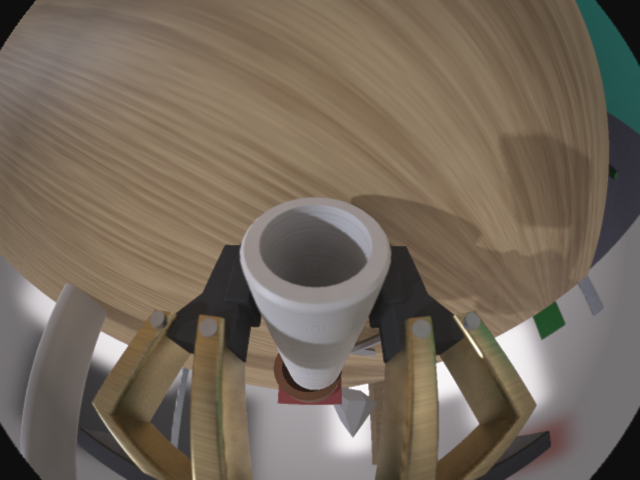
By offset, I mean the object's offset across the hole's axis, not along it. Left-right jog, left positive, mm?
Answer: 4.8 mm
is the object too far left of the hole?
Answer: no
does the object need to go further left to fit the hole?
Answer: yes
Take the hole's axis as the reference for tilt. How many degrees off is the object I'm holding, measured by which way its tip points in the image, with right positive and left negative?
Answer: -2°
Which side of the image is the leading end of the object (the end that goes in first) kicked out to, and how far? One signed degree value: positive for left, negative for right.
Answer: 2°
